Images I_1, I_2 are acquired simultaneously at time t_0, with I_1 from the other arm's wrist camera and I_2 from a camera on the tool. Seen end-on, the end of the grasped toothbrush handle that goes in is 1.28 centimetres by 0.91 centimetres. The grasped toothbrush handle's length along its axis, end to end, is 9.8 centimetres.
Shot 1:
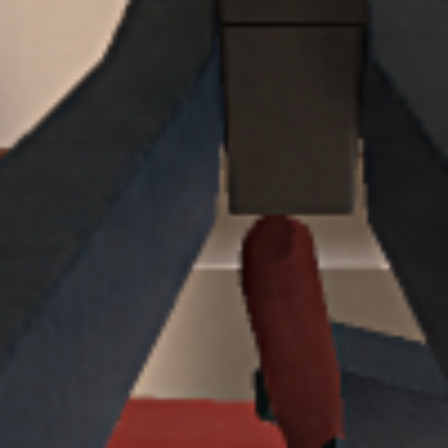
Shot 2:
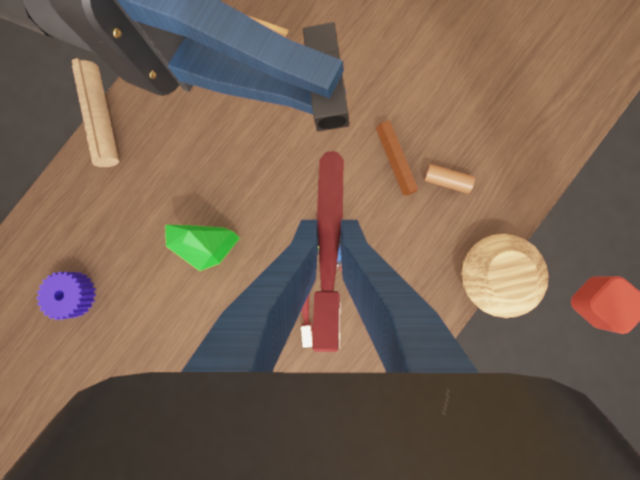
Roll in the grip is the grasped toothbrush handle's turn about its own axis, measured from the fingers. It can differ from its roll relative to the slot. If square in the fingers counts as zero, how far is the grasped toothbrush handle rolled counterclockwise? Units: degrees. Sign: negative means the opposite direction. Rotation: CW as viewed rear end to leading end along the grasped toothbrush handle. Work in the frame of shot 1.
9
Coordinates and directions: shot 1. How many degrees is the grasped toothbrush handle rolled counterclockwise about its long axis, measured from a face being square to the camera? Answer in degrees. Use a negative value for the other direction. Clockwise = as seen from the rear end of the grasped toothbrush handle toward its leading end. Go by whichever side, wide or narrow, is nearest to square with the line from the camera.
15
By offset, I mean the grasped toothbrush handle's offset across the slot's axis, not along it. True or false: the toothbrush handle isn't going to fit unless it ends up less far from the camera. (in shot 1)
False
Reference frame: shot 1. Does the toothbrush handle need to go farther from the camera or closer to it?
Farther from the camera, by 2 mm.
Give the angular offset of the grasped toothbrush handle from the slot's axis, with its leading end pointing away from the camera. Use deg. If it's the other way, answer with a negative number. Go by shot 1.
8
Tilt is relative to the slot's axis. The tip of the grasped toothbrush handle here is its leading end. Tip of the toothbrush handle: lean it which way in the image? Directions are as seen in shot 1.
Right
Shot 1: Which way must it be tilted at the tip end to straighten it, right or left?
right
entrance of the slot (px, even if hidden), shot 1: [291, 149]
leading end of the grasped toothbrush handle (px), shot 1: [271, 238]
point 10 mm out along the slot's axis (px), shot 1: [291, 193]
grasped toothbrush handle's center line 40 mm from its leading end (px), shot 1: [310, 409]
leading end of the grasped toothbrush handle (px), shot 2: [331, 154]
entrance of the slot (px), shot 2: [332, 122]
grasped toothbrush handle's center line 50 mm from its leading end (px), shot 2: [328, 245]
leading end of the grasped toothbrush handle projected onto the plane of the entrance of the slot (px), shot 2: [327, 125]
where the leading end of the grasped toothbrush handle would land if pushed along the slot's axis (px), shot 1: [270, 168]
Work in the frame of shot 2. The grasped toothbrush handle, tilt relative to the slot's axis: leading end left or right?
right
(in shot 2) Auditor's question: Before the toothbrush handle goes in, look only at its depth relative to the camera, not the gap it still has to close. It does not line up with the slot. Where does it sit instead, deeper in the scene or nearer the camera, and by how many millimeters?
Deeper in the scene, 2 mm
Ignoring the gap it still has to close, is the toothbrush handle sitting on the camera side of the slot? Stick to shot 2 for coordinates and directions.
No
